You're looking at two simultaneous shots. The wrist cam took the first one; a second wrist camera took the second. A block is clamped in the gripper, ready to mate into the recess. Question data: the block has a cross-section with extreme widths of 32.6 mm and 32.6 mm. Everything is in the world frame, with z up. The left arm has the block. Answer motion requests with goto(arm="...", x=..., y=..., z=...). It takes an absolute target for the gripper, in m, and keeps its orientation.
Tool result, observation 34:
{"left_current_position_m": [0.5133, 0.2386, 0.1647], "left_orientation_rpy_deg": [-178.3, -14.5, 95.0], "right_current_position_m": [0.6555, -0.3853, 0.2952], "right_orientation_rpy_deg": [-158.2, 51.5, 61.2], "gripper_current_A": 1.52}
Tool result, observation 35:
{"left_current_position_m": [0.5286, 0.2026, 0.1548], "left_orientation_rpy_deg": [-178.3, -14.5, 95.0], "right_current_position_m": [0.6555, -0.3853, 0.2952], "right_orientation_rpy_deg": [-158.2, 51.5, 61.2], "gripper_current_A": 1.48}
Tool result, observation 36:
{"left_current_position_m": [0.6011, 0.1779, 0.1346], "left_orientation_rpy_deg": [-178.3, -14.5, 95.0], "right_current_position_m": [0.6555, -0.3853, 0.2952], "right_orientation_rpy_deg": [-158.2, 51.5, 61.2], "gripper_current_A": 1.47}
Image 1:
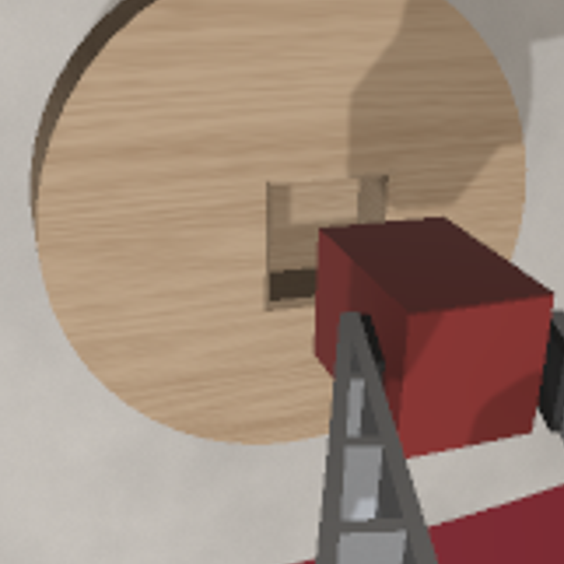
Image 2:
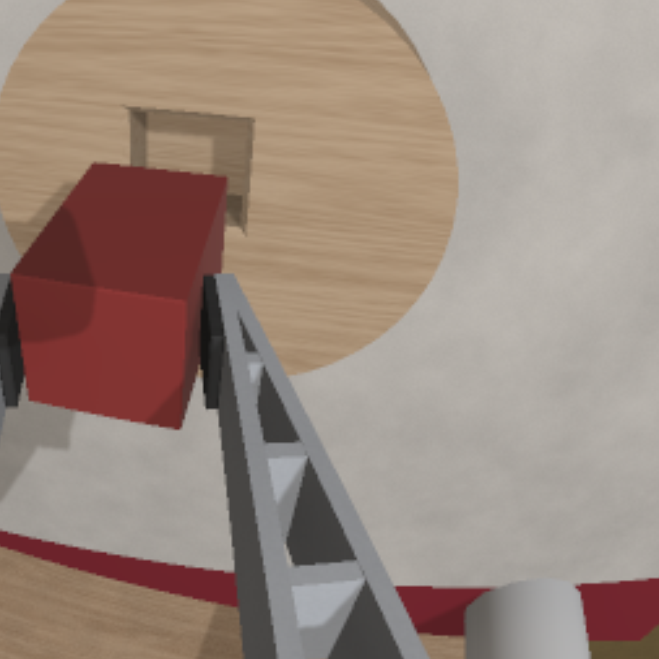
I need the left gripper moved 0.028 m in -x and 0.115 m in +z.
goto(arm="left", x=0.5731, y=0.1779, z=0.2496)
